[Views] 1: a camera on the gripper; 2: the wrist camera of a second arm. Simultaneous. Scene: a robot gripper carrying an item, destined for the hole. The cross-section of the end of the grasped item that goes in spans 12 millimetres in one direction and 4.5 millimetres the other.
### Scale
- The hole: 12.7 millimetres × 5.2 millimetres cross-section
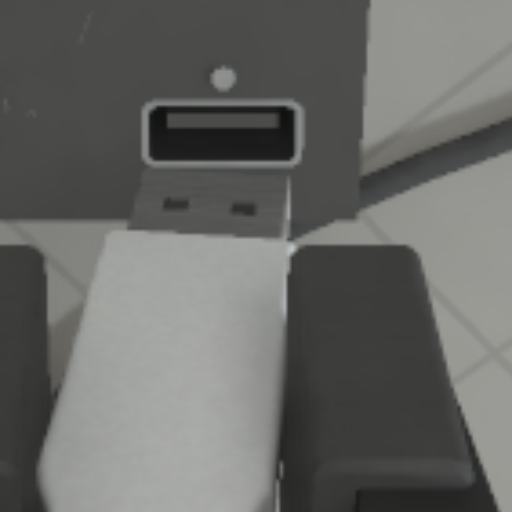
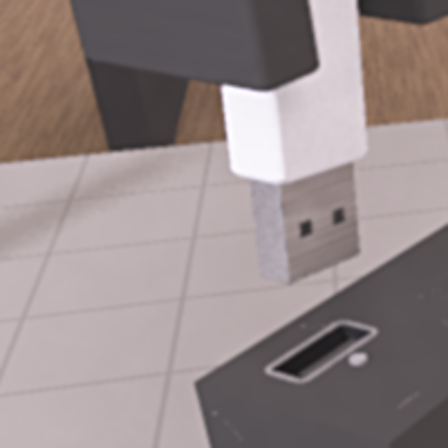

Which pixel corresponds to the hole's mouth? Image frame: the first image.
(222, 133)
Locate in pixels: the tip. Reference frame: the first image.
(216, 195)
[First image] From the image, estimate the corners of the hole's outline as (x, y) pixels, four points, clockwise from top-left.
(148, 106), (296, 106), (294, 160), (149, 160)
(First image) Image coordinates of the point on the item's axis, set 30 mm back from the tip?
(172, 420)
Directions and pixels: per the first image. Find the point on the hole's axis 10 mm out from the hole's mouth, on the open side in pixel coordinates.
(225, 190)
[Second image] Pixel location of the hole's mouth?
(322, 350)
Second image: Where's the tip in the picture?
(311, 266)
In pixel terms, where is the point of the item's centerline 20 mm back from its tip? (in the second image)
(295, 93)
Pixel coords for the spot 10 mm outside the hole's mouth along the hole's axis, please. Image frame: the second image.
(308, 275)
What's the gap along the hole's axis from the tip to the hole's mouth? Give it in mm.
10.9 mm
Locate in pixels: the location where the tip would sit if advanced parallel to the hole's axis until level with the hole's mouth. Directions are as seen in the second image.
(327, 347)
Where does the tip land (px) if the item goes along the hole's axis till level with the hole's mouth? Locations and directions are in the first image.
(213, 134)
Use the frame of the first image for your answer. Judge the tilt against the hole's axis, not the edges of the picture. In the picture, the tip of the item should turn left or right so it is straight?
left
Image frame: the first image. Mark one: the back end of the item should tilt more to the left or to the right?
right
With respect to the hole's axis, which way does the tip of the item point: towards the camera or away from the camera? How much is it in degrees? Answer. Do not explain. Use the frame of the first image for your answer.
0.0 degrees
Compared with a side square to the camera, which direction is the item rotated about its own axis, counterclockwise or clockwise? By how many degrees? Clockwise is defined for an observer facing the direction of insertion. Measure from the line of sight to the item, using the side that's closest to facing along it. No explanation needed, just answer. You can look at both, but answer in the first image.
counterclockwise, 9.0 degrees
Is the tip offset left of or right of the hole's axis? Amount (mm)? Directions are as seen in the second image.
right, 0.6 mm
